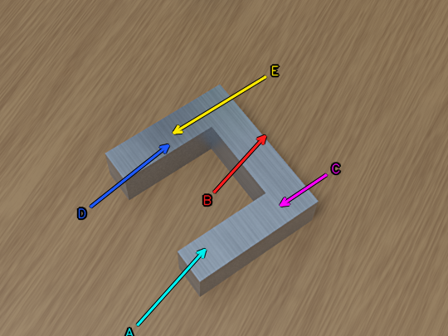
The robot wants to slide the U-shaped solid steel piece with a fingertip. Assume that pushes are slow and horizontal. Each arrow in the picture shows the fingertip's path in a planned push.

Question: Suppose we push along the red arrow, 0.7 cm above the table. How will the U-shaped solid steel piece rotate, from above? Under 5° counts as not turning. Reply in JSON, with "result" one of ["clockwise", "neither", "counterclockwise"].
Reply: {"result": "neither"}
